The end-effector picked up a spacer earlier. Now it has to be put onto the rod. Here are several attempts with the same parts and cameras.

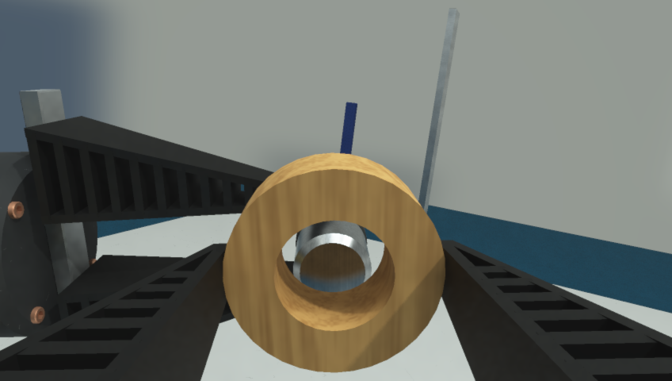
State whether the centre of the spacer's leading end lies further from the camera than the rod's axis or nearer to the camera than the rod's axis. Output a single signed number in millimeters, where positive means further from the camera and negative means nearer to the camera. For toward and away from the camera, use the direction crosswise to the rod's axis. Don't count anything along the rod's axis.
-14
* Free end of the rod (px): [332, 273]
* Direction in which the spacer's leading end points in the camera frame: [-0.02, -0.27, 0.96]

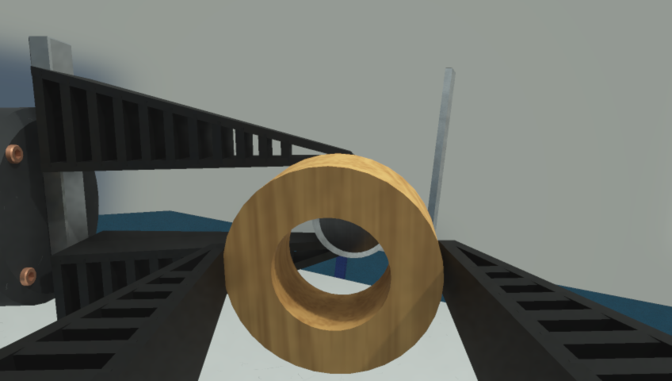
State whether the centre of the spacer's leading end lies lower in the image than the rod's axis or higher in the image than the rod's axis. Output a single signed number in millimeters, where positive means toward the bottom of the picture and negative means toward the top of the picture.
+6
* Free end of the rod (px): [355, 217]
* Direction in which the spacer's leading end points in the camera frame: [0.13, -0.23, 0.97]

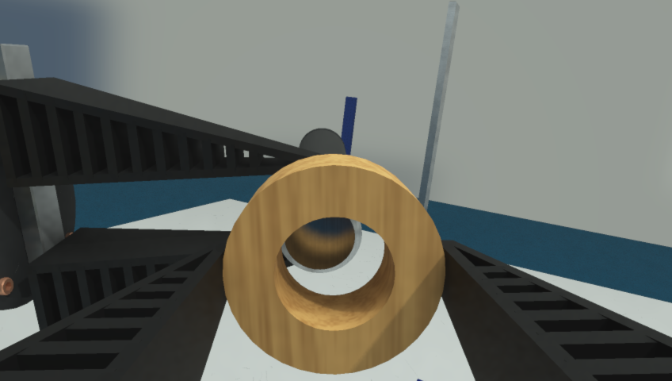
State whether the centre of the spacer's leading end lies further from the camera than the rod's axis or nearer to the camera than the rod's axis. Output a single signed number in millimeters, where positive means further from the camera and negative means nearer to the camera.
0
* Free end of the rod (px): [319, 237]
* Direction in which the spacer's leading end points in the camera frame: [-0.02, -0.21, 0.98]

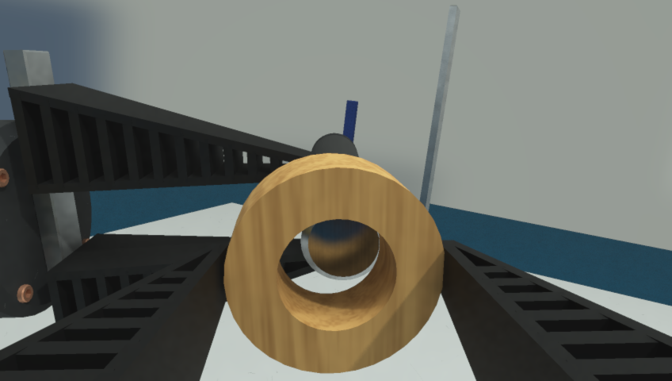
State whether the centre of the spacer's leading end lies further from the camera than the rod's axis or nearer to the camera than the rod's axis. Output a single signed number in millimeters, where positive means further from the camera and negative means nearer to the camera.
-2
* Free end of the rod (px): [343, 244]
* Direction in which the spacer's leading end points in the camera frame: [-0.11, -0.25, 0.96]

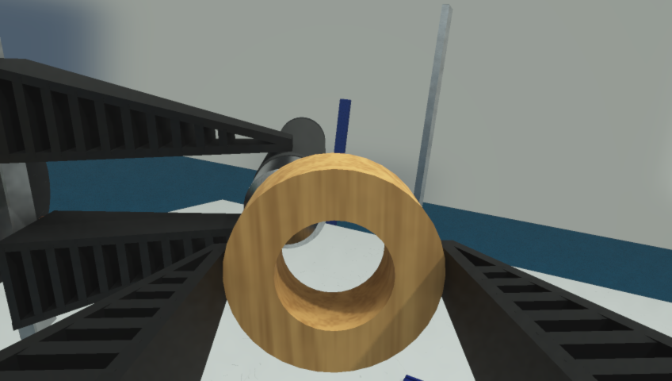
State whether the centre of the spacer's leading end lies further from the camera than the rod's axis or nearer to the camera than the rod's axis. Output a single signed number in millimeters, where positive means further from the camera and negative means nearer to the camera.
+4
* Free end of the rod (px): [285, 212]
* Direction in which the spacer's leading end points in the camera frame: [-0.02, -0.27, 0.96]

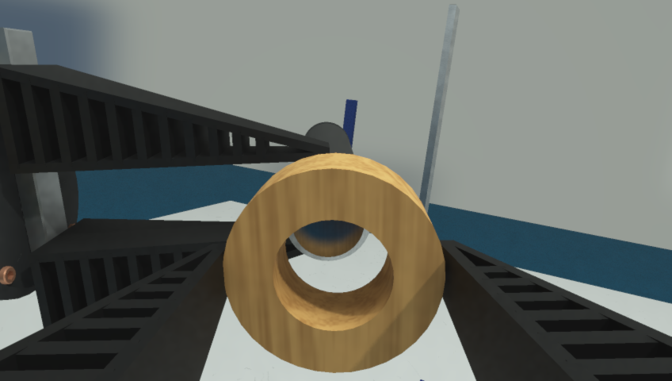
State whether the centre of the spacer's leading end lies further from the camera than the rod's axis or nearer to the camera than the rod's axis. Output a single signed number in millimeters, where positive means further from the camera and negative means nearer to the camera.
+4
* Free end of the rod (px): [328, 223]
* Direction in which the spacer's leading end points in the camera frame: [0.05, -0.26, 0.96]
